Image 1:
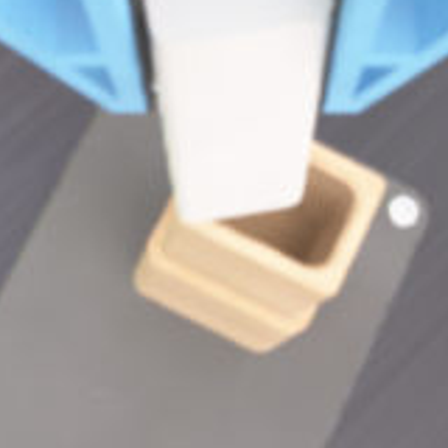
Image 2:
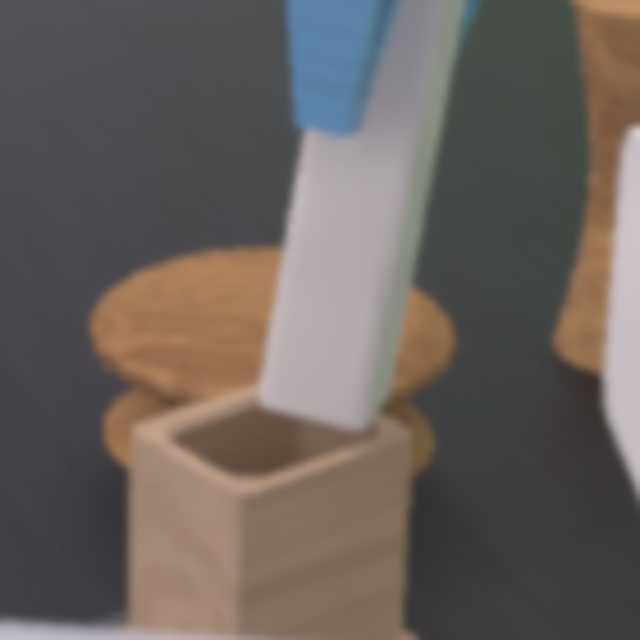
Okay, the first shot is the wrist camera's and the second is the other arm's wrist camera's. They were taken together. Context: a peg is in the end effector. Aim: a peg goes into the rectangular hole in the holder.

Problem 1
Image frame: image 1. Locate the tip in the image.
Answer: [234, 173]
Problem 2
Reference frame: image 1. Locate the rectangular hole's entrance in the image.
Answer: [283, 199]
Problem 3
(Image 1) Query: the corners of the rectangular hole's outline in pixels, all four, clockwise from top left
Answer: [244, 126], [364, 188], [323, 274], [200, 211]
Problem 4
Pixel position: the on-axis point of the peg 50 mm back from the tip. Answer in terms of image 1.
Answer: [234, 13]
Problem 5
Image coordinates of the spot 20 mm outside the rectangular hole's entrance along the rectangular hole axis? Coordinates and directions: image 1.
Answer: [314, 164]
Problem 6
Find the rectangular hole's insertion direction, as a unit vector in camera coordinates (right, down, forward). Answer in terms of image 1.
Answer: [-0.16, 0.18, 0.97]
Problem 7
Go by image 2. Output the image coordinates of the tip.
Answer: [325, 395]
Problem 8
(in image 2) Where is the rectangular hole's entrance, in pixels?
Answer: [271, 430]
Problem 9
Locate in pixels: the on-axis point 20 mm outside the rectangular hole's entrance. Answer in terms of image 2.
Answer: [276, 260]
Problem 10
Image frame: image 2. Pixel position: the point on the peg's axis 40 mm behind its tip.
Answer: [390, 43]
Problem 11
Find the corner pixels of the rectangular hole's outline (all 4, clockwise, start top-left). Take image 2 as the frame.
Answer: [160, 430], [296, 385], [383, 431], [243, 480]
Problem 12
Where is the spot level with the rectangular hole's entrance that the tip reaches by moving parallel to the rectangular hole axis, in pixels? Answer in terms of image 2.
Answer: [324, 410]
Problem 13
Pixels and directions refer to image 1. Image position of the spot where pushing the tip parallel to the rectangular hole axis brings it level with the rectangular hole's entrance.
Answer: [232, 176]
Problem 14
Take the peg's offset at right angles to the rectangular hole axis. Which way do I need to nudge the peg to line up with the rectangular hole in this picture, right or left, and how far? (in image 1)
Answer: Right, 7 mm
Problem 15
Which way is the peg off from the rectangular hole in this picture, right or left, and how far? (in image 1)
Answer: Left, 7 mm
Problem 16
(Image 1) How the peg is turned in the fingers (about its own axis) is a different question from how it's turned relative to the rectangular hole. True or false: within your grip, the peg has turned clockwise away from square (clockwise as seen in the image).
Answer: False
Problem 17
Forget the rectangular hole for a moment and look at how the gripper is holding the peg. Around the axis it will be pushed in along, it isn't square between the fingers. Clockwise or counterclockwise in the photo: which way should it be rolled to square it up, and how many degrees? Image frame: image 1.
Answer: clockwise, 10 degrees
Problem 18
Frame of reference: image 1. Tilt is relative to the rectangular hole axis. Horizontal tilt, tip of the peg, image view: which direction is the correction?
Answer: Left
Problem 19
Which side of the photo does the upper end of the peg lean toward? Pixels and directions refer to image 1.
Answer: The left.
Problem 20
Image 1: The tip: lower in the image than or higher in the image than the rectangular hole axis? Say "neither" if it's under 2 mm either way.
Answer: Higher
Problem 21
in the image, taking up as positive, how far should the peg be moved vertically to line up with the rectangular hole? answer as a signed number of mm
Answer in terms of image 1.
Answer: -3 mm
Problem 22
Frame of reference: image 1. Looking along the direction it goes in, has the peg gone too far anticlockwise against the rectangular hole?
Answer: Yes
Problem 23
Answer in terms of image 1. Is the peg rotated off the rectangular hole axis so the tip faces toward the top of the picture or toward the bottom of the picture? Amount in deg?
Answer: Down, 5°
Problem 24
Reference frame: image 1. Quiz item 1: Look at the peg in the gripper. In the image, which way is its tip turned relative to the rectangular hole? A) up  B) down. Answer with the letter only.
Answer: B
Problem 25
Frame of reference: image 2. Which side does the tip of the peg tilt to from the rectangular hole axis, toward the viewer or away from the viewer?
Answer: Toward
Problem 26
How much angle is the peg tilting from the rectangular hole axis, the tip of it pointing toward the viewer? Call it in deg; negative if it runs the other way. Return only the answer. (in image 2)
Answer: +7
